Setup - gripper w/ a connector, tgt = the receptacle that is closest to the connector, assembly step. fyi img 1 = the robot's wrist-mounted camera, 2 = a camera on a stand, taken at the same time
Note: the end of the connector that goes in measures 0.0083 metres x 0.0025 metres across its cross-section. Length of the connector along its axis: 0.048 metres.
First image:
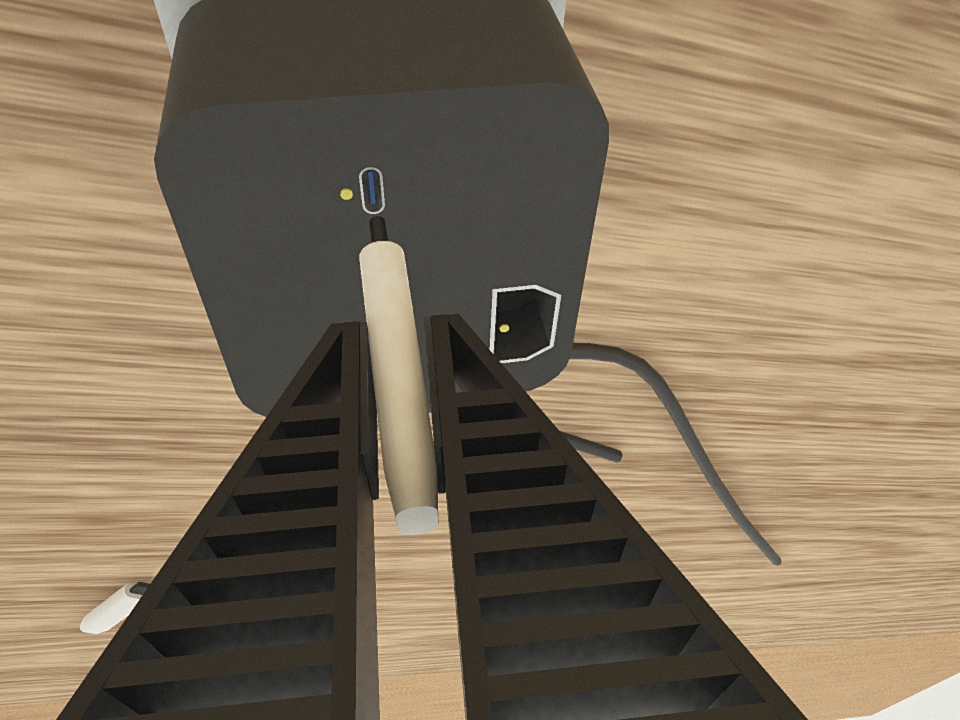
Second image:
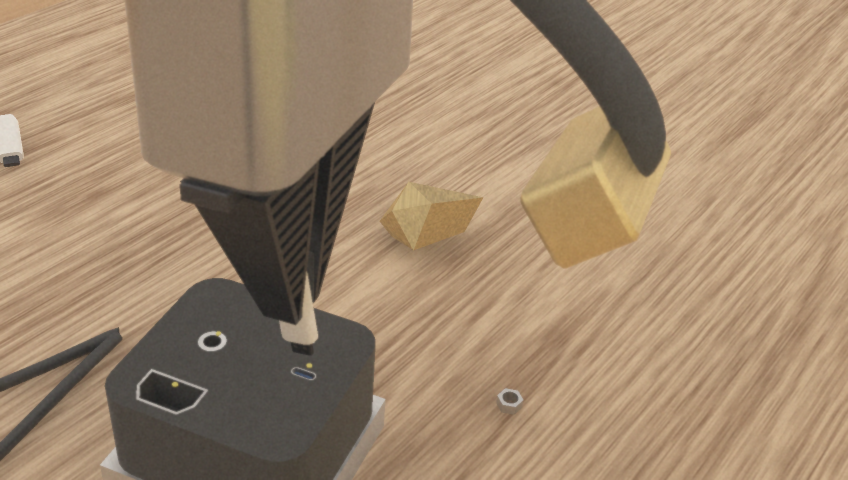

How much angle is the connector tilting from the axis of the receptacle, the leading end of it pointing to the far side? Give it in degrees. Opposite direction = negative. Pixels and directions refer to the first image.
-8
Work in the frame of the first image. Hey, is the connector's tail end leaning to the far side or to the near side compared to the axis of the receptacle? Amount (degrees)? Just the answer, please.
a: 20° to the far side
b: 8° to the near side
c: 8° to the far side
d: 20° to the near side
c
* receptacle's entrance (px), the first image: [372, 191]
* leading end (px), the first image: [378, 233]
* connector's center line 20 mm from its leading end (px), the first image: [392, 336]
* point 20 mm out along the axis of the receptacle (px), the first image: [382, 271]
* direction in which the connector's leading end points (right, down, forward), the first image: [-0.17, -0.84, 0.51]
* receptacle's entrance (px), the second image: [303, 373]
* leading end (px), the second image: [303, 352]
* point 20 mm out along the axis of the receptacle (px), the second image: [303, 333]
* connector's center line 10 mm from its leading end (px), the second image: [299, 330]
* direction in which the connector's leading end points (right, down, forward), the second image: [0.07, 0.81, 0.58]
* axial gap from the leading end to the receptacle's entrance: 11 mm
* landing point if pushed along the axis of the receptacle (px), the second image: [303, 374]
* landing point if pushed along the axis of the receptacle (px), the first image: [373, 191]
